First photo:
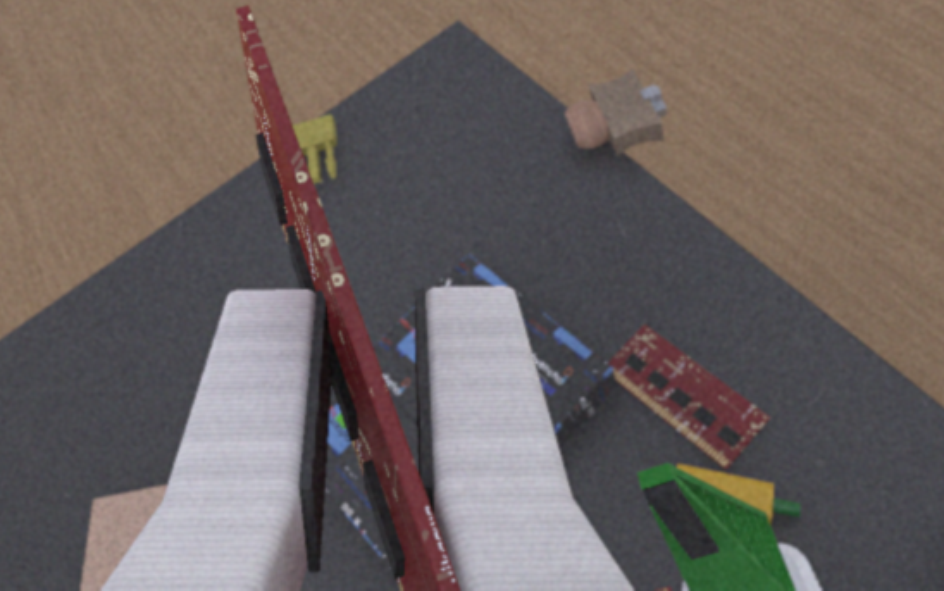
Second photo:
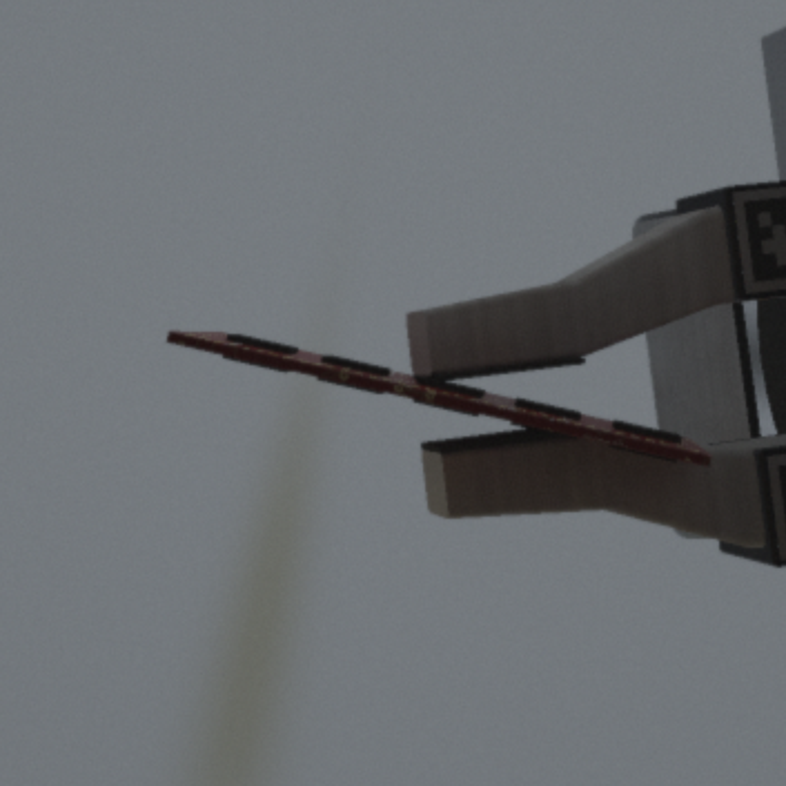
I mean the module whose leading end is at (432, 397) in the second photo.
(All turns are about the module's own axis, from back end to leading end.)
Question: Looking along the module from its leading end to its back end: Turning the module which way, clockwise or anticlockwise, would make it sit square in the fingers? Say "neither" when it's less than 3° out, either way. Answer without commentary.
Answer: Anticlockwise
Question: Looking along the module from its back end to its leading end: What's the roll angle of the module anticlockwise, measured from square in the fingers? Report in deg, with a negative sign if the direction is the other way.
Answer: 19
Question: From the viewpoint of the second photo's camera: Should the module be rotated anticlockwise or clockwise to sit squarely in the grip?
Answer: Anticlockwise
